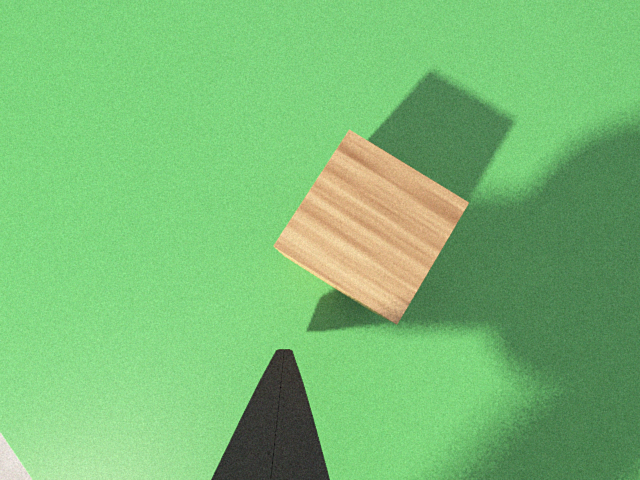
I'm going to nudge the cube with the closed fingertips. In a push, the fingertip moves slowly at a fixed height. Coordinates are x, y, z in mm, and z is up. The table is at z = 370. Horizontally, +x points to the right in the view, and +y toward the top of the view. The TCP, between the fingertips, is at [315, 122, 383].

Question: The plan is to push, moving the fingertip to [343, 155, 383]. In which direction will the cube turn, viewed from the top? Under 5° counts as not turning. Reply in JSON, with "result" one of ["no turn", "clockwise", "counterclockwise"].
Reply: {"result": "counterclockwise"}

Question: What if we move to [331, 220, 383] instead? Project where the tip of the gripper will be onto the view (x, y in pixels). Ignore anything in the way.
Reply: [326, 110]

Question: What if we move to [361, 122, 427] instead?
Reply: [453, 390]
